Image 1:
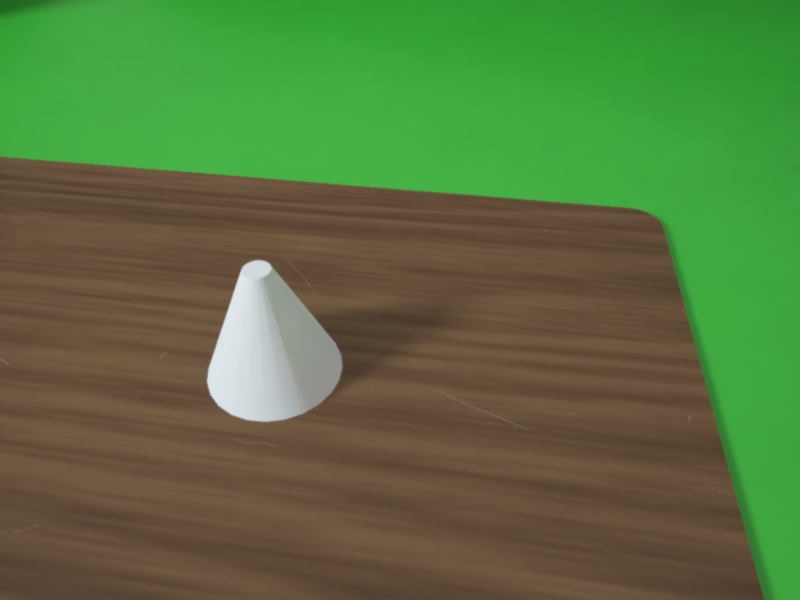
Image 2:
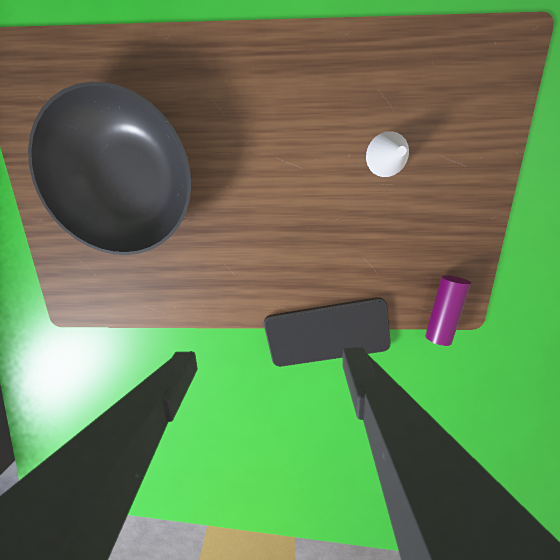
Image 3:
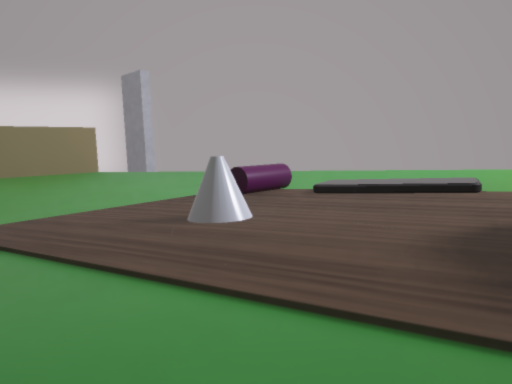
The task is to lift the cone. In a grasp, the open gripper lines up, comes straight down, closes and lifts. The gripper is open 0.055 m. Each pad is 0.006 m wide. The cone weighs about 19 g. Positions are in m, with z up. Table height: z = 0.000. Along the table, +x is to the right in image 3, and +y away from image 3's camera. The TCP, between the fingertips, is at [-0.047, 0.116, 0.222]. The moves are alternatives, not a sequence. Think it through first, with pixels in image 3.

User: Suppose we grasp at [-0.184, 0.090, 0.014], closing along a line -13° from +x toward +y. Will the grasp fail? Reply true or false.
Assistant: Open fingertips: [169, 198] and [256, 197]
Their height above the table: 0.014 m
Way in: clear.
The fingers overlap it by 0.005 m from their tips.
They meet a corner or a slope.
That's too steep for friction to hold.
Answer: true

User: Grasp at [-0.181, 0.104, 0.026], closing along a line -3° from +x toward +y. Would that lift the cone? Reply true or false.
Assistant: Open fingertips: [175, 179] and [261, 175]
Their height above the table: 0.026 m
Way in: clear.
The fingers overlap it by 0.013 m from their tips.
Width at the pads: 0.018 m
Once gripped, the pads press on it about 25° from head-on.
Weight: about 19 g
Center of mass: [219, 199], 0.001 m horizontally from the middle of where it's gripped
The pads can hold that.
Answer: true

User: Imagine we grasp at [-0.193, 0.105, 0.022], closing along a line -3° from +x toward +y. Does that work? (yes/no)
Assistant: Open fingertips: [157, 185] and [243, 181]
Their height above the table: 0.022 m
Way in: clear.
The fingers overlap it by 0.017 m from their tips.
Width at the pads: 0.021 m
Once gripped, the pads press on it about 25° from head-on.
Weight: about 19 g
Center of mass: [219, 199], 0.000 m horizontally from the middle of where it's gripped
The pads can hold that.
Answer: yes

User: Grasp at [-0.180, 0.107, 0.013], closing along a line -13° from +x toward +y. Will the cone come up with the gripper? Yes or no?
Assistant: Open fingertips: [180, 197] and [262, 195]
Their height above the table: 0.013 m
Way in: clear.
The fingers overlap it by 0.026 m from their tips.
Width at the pads: 0.029 m
Once gripped, the pads press on it about 25° from head-on.
Weight: about 19 g
Center of mass: [219, 199], 0.003 m horizontally from the middle of where it's gripped
The pads can hold that.
Answer: Yes

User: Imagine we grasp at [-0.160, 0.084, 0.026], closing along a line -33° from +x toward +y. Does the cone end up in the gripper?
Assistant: Open fingertips: [213, 177] and [292, 176]
Their height above the table: 0.026 m
Way in: a finger hits the cone at [210, 157].
Answer: No.
